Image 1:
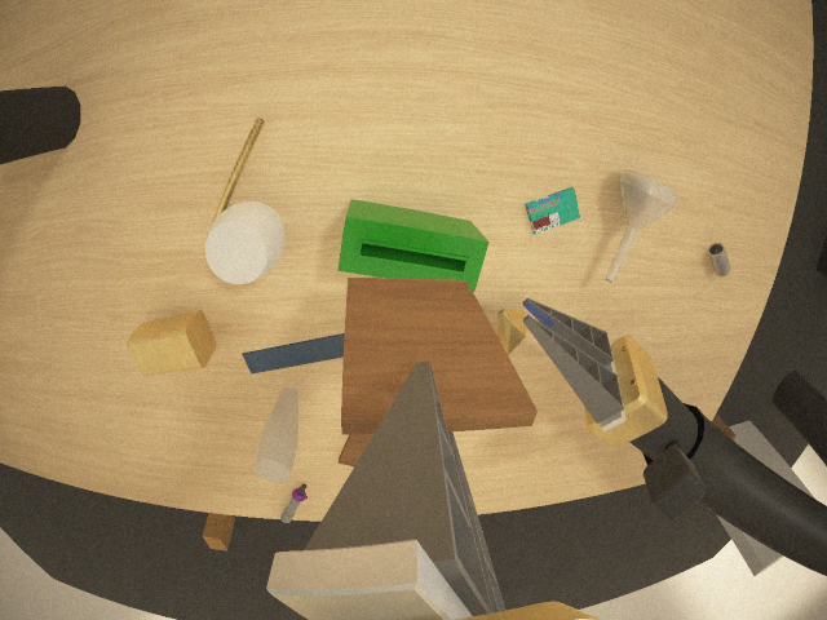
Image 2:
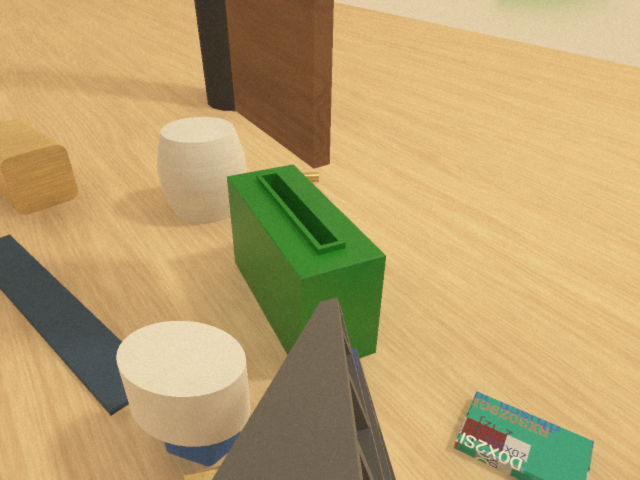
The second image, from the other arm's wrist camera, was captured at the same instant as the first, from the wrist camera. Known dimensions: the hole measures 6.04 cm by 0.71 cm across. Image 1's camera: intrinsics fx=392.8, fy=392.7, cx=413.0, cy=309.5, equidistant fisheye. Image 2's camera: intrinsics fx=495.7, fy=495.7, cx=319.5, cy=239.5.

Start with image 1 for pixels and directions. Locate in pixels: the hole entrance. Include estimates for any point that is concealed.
x=414, y=257

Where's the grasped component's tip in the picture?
x=407, y=284

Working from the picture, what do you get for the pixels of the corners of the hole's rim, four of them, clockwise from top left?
x=361, y=243, x=466, y=260, x=463, y=272, x=359, y=255

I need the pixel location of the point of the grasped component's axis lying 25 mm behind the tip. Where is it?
x=413, y=308

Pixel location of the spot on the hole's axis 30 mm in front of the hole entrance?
x=419, y=278

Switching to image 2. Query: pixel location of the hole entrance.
x=295, y=204

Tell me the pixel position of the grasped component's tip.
x=277, y=135

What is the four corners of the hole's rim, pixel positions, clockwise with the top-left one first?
x=261, y=175, x=276, y=173, x=338, y=240, x=320, y=245

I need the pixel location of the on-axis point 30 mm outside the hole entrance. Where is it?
x=294, y=132

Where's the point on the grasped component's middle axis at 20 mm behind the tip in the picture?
x=275, y=81

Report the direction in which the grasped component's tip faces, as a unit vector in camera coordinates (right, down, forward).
[-0.01, 0.81, 0.58]

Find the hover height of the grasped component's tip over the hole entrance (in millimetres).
28.0

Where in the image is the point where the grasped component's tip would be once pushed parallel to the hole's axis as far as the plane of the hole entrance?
x=279, y=201

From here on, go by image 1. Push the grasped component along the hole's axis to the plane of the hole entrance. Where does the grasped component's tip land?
x=403, y=264

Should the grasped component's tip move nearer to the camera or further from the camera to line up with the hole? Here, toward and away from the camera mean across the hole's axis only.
Nearer

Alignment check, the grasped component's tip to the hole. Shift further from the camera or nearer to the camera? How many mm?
2.5 mm nearer

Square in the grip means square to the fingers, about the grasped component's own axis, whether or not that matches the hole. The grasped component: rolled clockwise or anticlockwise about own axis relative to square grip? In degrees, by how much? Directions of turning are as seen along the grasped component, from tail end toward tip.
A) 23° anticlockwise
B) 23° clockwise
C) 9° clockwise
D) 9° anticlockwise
B

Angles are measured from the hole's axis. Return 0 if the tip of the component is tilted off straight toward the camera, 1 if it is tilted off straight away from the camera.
0

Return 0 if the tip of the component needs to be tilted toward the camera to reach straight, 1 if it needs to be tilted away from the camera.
1

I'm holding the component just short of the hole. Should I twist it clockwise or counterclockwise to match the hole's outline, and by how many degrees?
Clockwise, 7 degrees.

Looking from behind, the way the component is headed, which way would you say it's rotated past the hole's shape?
Counterclockwise.

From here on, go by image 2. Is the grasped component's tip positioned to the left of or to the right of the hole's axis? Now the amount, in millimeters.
6.3 mm left
